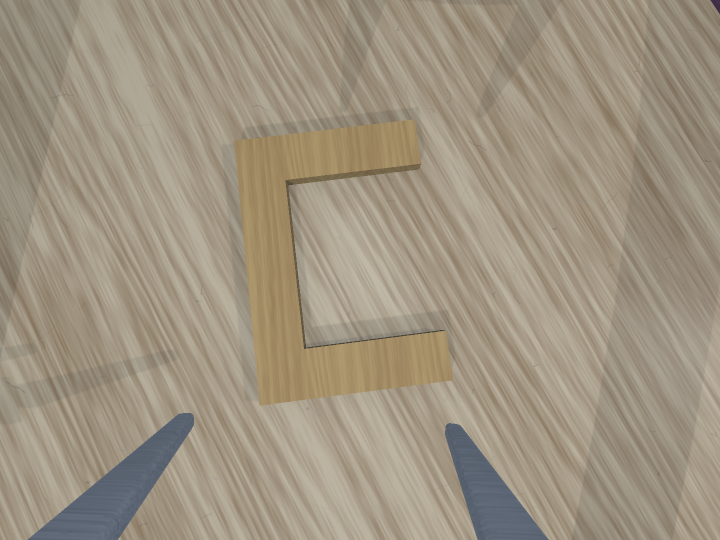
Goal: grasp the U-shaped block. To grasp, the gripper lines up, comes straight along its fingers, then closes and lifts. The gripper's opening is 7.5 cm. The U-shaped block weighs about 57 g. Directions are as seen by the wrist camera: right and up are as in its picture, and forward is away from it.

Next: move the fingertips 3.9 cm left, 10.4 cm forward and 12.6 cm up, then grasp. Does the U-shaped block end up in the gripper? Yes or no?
No

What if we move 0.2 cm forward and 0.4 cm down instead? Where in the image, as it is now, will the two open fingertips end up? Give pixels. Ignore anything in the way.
(196, 430) and (444, 439)

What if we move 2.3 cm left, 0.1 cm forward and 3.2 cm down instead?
(120, 526) and (369, 536)

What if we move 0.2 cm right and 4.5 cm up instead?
(199, 268) and (450, 278)

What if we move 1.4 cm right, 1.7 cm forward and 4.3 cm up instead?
(255, 274) and (475, 283)

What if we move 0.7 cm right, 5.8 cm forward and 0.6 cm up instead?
(263, 357) and (433, 364)

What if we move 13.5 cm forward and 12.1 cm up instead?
(281, 149) and (400, 153)

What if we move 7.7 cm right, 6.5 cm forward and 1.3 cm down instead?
(418, 395) and (581, 402)
